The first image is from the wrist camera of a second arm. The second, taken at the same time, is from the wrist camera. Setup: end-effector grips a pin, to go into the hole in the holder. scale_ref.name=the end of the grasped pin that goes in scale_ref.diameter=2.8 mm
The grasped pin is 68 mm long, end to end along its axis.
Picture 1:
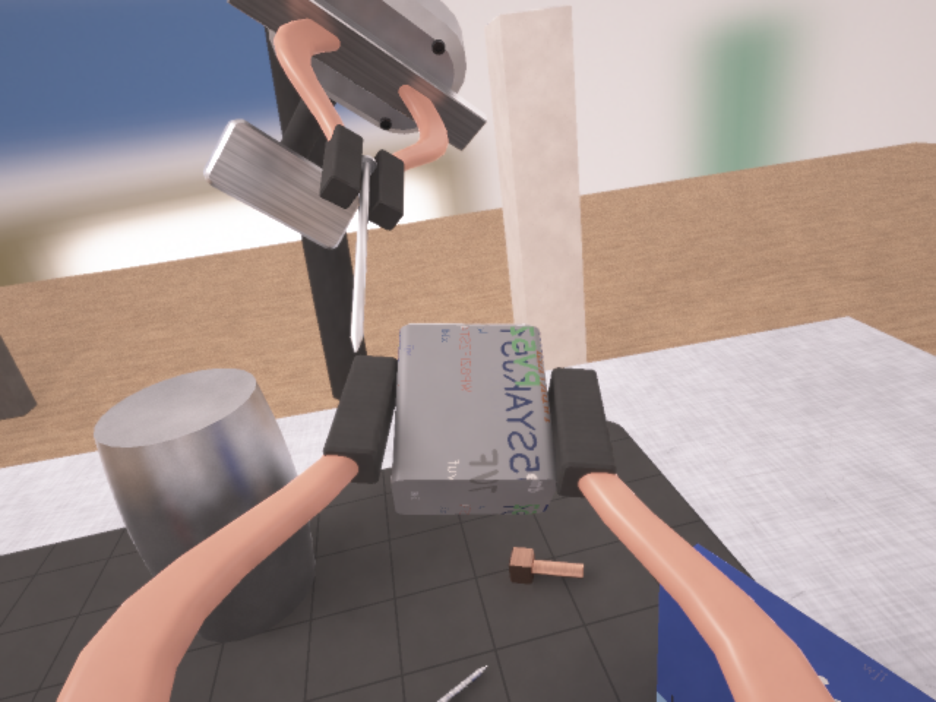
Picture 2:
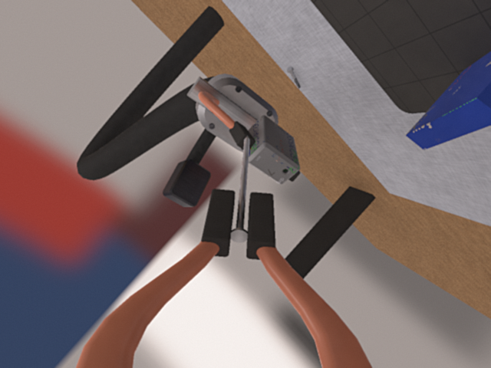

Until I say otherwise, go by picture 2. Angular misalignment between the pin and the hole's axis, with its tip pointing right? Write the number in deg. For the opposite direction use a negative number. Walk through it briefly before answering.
Tip at (247, 136)
50 mm back along its center line: (242, 199)
If it were straight, that would be at (245, 204)
The difference has a component of 2.7 px left
At about 2.62 px/mm, that's 2.7 / 2.62 = 1.0 mm
Its back end leans asin(1.0 / 50) = 1° that way, so its tip points right
Answer: 1
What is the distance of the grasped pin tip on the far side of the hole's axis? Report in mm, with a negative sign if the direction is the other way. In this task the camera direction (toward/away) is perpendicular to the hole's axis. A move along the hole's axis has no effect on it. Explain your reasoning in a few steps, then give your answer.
Picture 2: tip at (247, 136), hole at (285, 171)
Picture 1: tip at (356, 352), hole at (504, 348)
Let g be the gap along the axis, d the offset away from picture 2's camera, and s the offset to the right in picture 2
s ≈ -19.4 mm
In picture 2 it looks -20.7 mm out along the axis: 0.62 g + 0.78 d + 0.07 s = -20.7
In picture 1 it looks -32.6 mm across the axis (right is positive): 0.8 d + 0.59 s = -32.6
Solving: g = 2.1 mm, d = -26.4 mm
Answer: -26.4
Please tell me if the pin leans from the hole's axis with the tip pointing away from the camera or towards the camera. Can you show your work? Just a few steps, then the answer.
If it were straight, the pin would be seen about 31° from end-on
It's seen about 28° from end-on
Its back end leans 31 - 28 = 3° towards the camera, so its tip points away from the camera
Answer: Away
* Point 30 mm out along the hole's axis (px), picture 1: (496, 248)
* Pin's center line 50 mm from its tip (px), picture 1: (363, 204)
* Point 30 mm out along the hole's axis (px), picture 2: (291, 208)
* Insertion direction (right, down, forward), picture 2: [0.02, -0.64, 0.76]
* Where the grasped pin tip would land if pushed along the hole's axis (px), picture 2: (247, 134)
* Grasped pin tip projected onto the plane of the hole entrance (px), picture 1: (355, 360)
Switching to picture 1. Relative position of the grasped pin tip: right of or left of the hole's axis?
Left
